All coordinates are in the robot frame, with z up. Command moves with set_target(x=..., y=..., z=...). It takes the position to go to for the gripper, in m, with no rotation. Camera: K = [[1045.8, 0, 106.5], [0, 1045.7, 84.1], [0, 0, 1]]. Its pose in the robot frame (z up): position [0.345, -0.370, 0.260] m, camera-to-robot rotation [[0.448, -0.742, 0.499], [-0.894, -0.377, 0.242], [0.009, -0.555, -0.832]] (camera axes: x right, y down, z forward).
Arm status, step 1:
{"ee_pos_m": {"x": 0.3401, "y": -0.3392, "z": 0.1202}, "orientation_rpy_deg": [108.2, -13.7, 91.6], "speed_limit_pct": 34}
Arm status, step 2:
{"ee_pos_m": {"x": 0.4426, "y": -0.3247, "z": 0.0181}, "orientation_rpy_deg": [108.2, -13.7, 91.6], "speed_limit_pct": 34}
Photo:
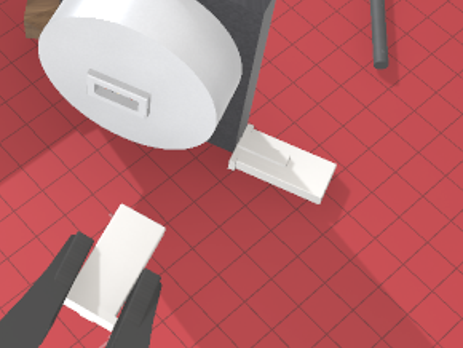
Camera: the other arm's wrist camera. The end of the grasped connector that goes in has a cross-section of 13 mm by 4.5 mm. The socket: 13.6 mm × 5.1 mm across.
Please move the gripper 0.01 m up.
set_target(x=0.4426, y=-0.3247, z=0.0281)
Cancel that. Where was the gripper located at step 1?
{"x": 0.3401, "y": -0.3392, "z": 0.1202}
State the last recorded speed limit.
34%
